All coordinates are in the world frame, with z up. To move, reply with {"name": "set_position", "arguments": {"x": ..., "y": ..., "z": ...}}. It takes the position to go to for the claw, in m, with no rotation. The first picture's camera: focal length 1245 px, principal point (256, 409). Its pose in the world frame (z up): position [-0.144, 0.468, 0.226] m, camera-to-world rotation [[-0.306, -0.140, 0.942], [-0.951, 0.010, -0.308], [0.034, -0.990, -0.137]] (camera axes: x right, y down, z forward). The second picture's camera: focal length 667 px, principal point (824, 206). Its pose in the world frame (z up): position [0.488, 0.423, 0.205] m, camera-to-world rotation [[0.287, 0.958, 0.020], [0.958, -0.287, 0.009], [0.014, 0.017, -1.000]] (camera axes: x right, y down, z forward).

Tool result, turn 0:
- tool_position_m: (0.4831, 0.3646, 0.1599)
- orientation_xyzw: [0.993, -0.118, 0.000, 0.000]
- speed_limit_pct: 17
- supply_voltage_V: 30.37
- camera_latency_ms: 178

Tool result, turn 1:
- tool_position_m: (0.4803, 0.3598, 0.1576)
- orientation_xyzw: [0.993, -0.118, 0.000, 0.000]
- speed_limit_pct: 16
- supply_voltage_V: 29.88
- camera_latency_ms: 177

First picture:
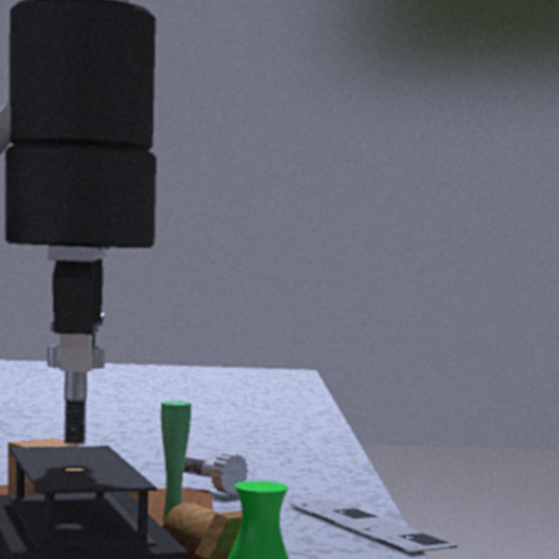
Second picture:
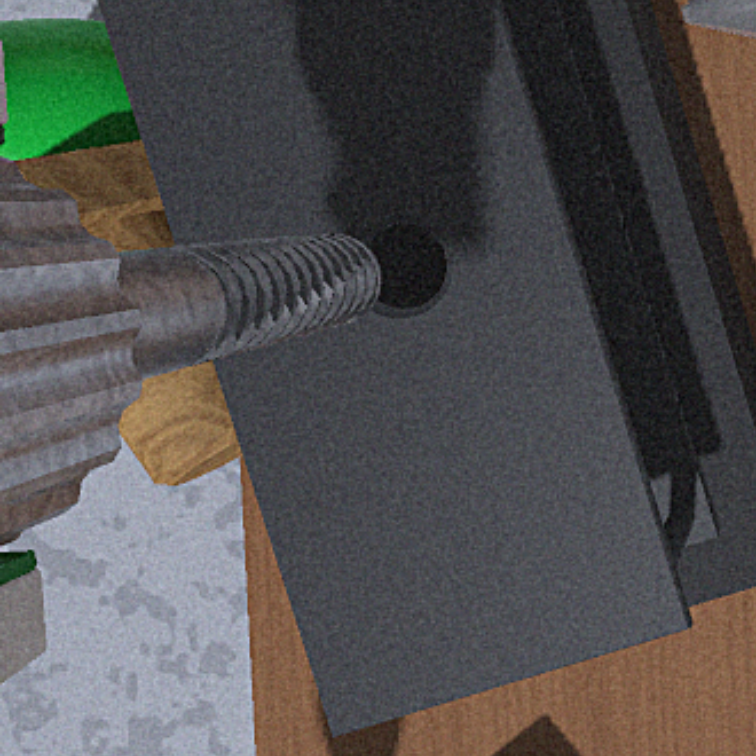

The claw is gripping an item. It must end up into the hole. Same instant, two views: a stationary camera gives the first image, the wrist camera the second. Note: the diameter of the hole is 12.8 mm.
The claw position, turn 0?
(0.4831, 0.3646, 0.1599)
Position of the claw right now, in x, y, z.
(0.4803, 0.3598, 0.1576)
